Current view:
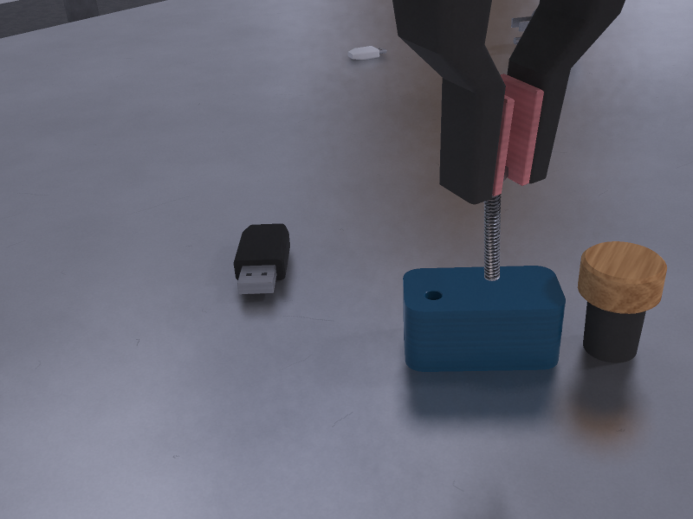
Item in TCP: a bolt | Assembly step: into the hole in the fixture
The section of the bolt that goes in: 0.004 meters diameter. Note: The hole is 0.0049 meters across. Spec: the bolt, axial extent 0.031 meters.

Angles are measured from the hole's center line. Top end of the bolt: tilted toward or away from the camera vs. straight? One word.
toward
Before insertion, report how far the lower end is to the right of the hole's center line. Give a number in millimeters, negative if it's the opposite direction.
+15
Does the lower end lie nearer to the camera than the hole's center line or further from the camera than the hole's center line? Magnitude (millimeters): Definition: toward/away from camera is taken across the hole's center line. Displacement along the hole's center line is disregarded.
nearer, 17 mm
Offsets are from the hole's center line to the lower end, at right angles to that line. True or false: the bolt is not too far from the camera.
True
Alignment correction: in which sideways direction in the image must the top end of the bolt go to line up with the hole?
Right
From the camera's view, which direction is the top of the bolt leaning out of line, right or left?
Left
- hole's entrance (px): (433, 295)
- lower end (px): (491, 277)
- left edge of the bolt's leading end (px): (484, 277)
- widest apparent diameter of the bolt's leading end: 16 px
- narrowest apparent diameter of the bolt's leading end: 9 px
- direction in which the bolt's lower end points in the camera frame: [0.10, 0.84, 0.53]
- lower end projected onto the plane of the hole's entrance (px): (488, 333)
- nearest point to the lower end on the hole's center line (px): (434, 241)
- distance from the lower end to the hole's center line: 23 mm
